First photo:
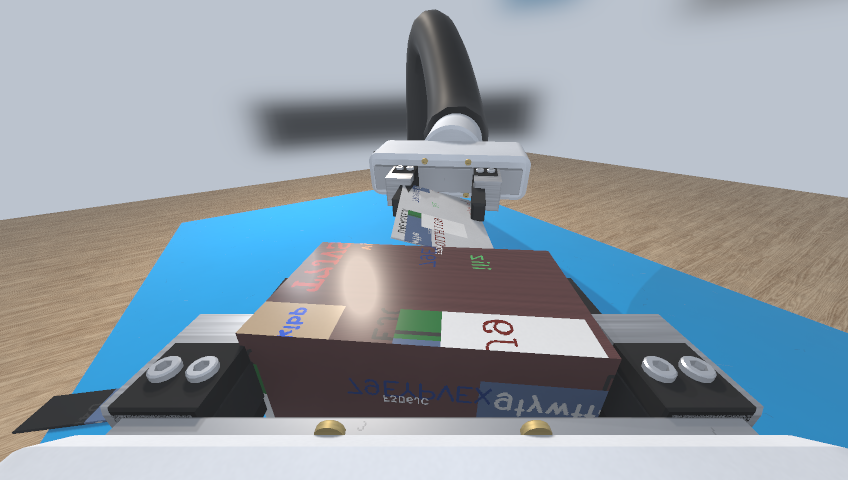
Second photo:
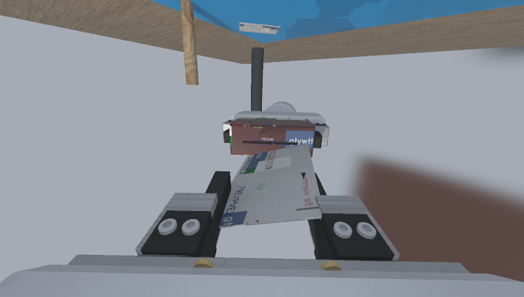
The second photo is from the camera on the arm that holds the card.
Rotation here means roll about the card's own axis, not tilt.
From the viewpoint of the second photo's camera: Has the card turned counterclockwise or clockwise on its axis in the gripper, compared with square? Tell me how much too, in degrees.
16° counterclockwise
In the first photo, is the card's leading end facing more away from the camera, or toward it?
toward
